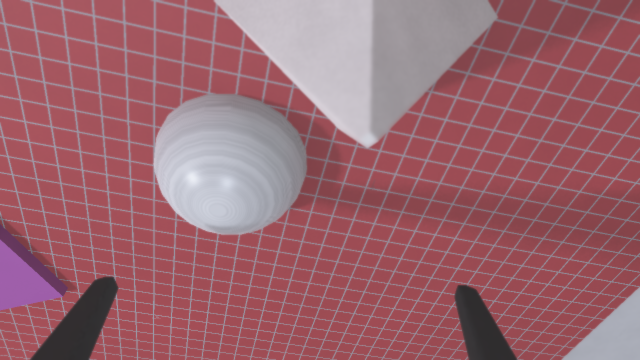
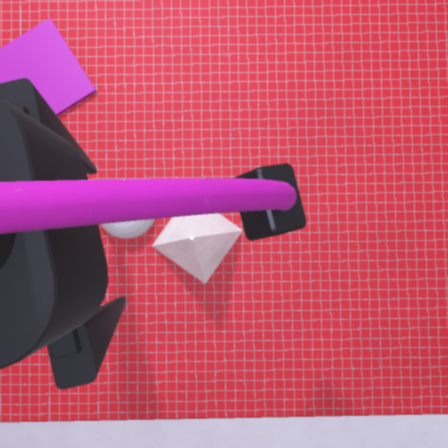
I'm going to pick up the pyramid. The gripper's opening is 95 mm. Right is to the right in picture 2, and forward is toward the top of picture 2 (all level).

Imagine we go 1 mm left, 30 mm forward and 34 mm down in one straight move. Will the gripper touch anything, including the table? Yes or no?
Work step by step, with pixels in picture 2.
Path of the gripper's tip: (107, 235) to (118, 199)
Height above the table: 46 mm to 12 mm
Nothing is in the way.
Answer: No
